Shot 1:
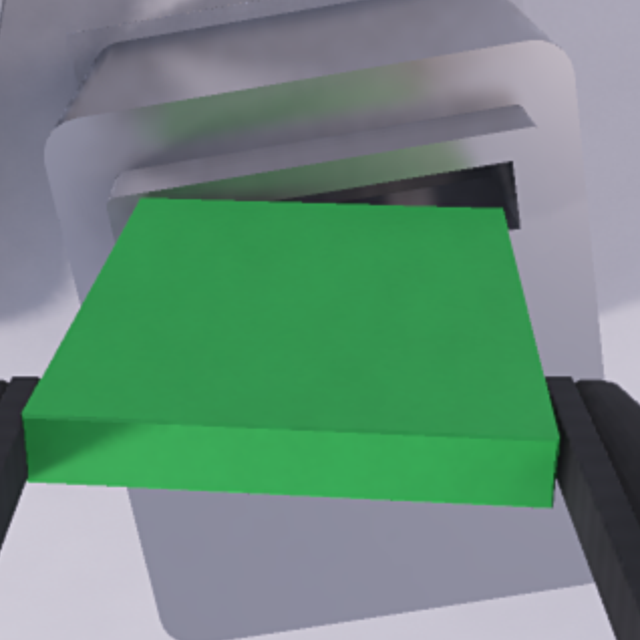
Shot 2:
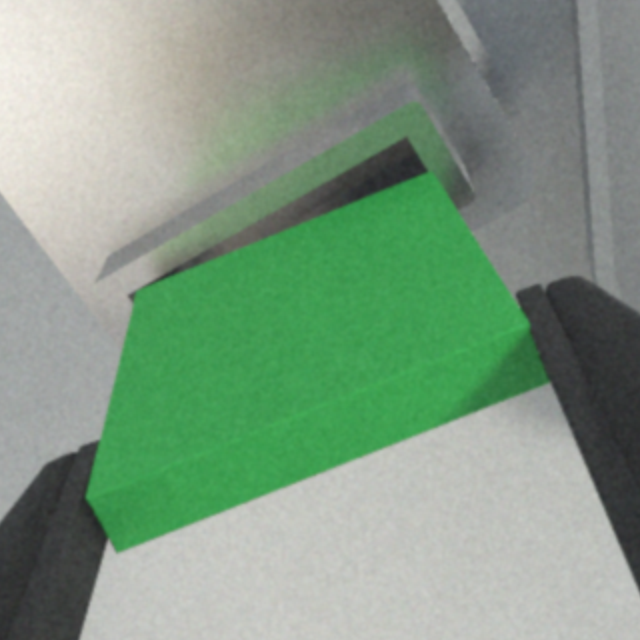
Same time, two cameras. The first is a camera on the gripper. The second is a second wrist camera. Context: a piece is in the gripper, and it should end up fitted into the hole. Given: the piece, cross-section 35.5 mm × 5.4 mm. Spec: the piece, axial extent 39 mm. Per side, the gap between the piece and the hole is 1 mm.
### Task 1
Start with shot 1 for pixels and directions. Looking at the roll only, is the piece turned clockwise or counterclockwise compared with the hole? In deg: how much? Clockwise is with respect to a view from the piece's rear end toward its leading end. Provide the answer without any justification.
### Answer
clockwise, 10°
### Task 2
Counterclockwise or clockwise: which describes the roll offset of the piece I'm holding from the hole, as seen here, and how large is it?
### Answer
Clockwise, 10°.
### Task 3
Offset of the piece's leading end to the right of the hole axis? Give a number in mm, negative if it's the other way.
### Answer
-1.3
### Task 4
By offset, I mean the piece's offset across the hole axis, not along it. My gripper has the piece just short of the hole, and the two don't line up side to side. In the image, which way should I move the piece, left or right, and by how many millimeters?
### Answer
Right, 1.3 mm
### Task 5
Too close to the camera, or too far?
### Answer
Too close.
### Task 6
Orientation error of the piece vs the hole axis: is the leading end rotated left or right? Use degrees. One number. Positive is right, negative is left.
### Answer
6
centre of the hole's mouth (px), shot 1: (332, 225)
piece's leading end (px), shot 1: (319, 228)
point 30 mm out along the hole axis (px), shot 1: (354, 375)
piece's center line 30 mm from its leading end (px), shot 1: (296, 388)
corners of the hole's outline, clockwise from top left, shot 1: (142, 223), (512, 160), (520, 228), (157, 289)
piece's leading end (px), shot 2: (292, 251)
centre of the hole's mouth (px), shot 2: (279, 243)
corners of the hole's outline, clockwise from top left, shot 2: (126, 295), (406, 136), (439, 190), (162, 343)
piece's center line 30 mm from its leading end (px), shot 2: (310, 381)
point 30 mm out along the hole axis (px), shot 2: (263, 386)
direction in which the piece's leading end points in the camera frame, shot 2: [-0.07, -0.27, 0.96]
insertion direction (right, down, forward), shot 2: [0.02, -0.32, 0.95]
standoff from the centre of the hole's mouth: 2.0 mm
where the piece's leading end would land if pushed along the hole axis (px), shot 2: (293, 244)
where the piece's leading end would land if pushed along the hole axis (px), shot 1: (318, 220)
